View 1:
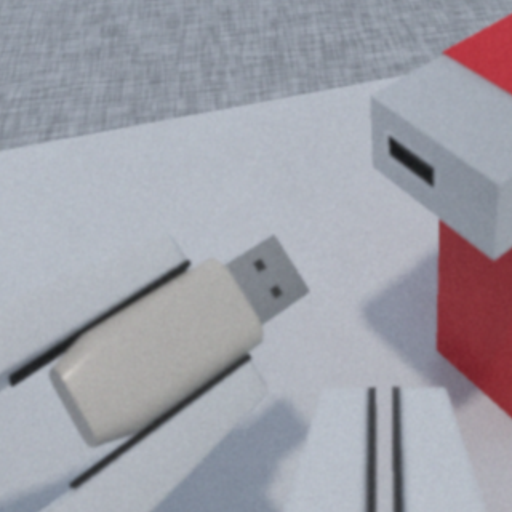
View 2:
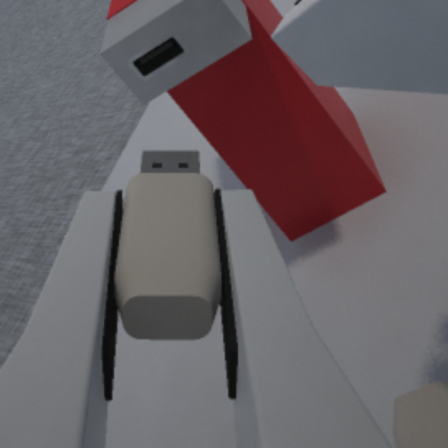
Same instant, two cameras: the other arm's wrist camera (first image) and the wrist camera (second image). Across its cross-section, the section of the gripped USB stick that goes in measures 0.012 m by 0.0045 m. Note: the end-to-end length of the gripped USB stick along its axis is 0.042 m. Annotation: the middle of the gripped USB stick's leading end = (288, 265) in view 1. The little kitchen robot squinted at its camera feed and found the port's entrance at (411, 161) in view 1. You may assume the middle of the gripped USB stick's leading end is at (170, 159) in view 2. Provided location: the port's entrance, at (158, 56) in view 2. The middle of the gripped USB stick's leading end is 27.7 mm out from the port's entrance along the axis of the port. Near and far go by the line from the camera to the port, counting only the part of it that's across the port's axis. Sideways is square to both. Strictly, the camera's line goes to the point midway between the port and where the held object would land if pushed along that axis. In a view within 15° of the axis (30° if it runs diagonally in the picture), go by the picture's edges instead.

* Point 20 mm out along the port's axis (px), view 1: (327, 213)
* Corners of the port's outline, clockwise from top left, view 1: (388, 134), (434, 167), (434, 188), (388, 154)
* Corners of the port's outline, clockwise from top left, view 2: (131, 62), (173, 36), (185, 51), (144, 77)
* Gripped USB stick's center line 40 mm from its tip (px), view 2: (167, 305)
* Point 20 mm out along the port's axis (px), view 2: (154, 102)
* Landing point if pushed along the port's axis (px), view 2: (173, 88)
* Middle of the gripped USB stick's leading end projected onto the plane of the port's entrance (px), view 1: (403, 191)
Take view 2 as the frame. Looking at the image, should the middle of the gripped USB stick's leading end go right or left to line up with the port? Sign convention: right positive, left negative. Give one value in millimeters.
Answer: -4.2
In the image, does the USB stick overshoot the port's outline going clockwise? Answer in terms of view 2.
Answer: Yes.
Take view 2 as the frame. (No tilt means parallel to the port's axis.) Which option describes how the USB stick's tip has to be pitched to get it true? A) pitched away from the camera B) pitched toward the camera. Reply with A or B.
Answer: B
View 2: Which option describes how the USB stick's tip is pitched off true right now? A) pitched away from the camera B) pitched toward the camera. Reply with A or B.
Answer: A
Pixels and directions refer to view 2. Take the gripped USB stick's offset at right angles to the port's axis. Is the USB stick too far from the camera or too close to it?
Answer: Too far from the camera, by 8.9 mm.
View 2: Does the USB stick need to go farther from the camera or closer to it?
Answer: Closer to the camera, by 8.9 mm.
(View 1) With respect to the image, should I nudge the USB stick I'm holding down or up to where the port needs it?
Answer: up
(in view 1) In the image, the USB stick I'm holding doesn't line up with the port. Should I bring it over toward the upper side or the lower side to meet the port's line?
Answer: upper
